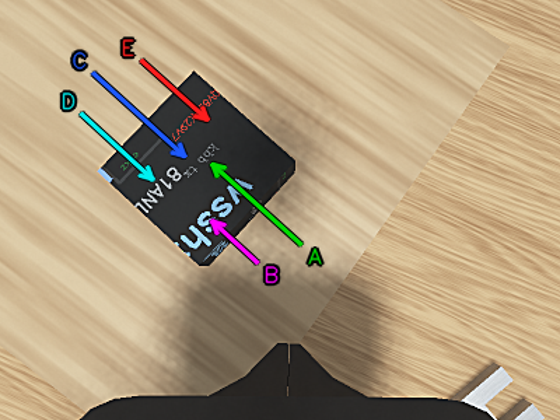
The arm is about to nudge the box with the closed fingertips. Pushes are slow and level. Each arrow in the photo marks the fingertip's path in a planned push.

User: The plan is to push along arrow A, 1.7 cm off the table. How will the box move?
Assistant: It slides, and turns counterclockwise by about 15° (seen from above).
